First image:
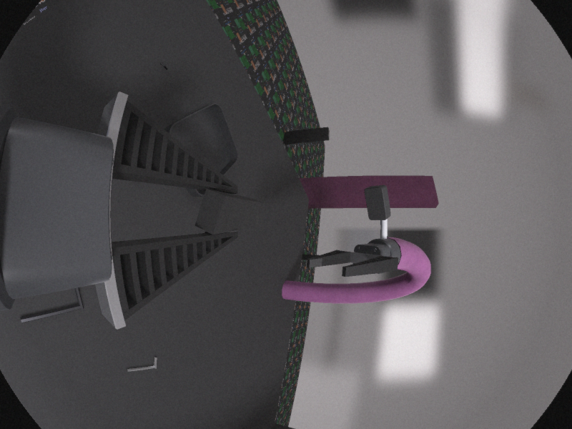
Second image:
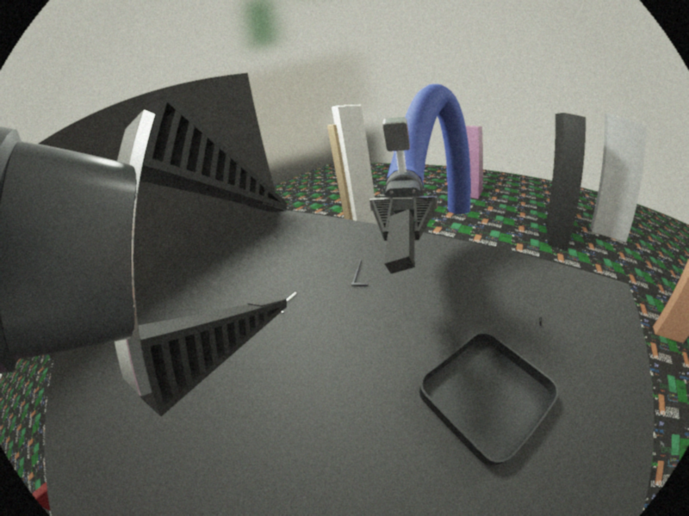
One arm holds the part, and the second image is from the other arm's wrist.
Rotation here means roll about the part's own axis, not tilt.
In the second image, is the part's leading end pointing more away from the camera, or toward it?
toward
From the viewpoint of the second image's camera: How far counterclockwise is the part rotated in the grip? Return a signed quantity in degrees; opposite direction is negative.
21
